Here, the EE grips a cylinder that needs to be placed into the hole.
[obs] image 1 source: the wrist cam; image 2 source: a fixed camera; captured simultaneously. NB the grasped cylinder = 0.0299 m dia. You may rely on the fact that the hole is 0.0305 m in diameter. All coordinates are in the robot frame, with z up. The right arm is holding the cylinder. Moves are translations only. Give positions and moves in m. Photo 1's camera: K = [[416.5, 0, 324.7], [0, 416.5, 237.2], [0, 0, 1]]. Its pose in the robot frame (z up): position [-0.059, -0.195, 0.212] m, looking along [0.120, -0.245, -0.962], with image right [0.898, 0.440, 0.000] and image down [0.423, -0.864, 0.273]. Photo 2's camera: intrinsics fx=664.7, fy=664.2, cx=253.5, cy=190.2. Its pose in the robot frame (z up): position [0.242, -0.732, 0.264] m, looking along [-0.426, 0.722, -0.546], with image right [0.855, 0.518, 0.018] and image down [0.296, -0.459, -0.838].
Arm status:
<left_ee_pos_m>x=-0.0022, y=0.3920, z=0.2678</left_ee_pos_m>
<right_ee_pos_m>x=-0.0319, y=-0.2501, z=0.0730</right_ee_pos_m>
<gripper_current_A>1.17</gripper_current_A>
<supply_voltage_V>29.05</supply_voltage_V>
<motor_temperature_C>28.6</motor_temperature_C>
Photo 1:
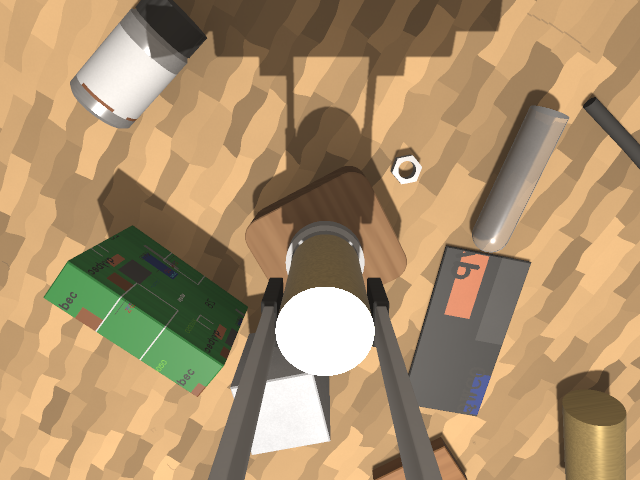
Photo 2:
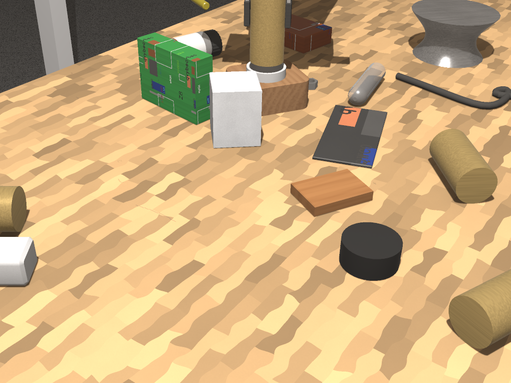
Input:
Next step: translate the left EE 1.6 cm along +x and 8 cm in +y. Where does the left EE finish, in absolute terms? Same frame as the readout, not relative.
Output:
x=0.0138, y=0.4720, z=0.2678
